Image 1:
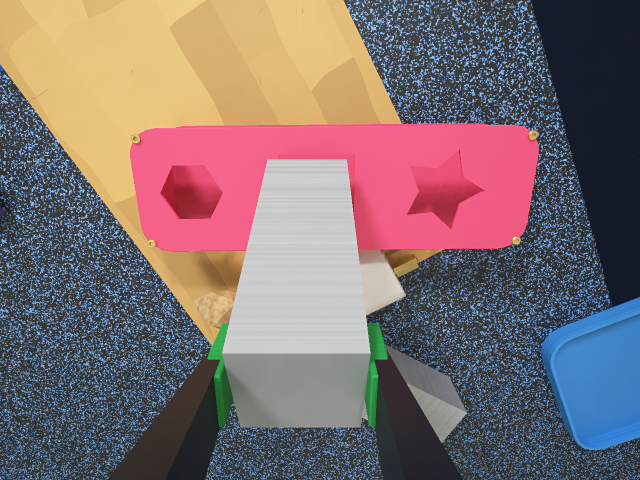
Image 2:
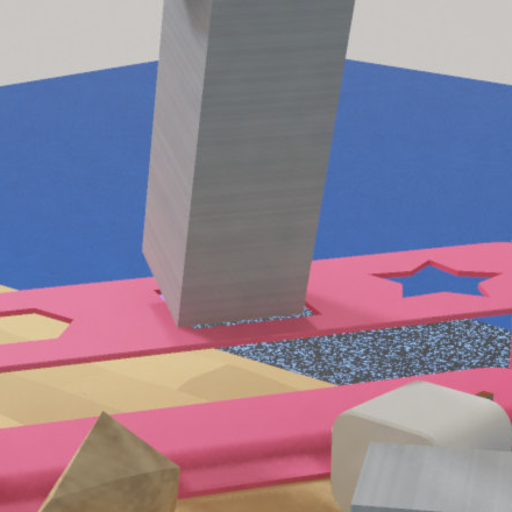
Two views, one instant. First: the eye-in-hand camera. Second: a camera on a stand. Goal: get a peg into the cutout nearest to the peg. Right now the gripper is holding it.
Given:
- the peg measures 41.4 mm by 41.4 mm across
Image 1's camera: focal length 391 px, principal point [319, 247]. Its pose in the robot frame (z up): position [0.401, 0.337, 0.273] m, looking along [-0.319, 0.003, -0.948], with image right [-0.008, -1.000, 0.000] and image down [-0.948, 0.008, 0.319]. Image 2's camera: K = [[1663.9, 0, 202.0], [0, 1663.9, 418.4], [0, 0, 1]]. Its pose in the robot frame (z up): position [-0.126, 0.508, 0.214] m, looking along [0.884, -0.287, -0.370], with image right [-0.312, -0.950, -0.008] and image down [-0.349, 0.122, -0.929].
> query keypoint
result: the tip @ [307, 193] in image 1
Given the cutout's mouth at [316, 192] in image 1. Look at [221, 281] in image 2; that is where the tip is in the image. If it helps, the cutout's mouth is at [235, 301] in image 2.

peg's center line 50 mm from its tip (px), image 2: [238, 147]
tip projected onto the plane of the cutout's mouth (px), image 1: [308, 191]
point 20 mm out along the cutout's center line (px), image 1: [316, 199]
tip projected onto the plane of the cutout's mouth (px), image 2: [221, 303]
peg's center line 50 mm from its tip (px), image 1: [305, 250]

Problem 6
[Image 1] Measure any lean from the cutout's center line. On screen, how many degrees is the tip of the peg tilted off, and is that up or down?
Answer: 19.7°, up
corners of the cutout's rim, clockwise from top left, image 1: [277, 154], [355, 153], [353, 227], [280, 228]
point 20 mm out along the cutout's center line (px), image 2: [235, 242]
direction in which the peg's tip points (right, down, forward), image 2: [-0.09, 0.76, 0.65]
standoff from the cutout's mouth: 7.2 mm

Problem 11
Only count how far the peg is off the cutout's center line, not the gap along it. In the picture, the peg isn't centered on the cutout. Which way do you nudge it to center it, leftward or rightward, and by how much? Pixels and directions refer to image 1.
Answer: Rightward, 4.9 mm
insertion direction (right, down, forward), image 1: [0.00, -0.32, 0.95]

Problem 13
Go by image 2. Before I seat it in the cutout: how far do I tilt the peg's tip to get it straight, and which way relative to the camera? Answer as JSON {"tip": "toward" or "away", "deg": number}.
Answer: {"tip": "toward", "deg": 18.8}

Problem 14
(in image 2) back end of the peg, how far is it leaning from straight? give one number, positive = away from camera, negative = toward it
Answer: -18.8°
